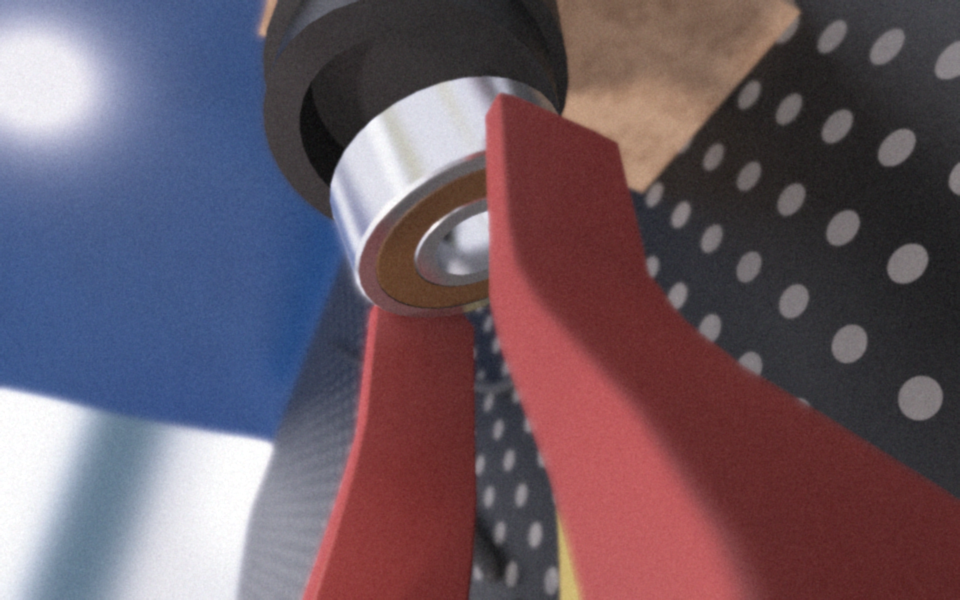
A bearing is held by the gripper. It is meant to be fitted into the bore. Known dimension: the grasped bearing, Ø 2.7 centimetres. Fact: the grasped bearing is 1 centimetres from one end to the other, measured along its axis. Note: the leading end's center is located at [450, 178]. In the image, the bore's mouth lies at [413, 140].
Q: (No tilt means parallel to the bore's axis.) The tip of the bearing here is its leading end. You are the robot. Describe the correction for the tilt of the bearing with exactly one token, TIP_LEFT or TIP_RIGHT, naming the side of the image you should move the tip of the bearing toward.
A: TIP_RIGHT

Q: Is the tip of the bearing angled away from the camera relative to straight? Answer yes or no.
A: no

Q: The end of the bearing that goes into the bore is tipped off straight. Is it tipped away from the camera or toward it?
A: toward

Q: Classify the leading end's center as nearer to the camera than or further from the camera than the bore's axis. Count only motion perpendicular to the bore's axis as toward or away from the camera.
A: nearer

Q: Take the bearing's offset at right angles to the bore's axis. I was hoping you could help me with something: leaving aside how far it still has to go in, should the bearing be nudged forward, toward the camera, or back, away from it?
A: back

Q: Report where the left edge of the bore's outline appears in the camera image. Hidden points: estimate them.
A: [300, 132]

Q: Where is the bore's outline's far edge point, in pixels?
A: [411, 222]

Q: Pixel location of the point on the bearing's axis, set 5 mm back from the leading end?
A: [466, 211]

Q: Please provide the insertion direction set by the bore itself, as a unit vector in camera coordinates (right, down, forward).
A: [-0.01, -0.76, 0.65]

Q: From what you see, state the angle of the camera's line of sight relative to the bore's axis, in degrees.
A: 37 degrees

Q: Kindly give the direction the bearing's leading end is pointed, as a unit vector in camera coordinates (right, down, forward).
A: [-0.36, -0.80, 0.48]

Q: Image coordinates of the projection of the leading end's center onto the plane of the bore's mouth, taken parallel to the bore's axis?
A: [451, 126]

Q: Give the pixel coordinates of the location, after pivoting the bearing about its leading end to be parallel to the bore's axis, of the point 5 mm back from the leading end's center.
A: [450, 208]

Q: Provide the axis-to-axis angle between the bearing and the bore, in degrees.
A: 22 degrees
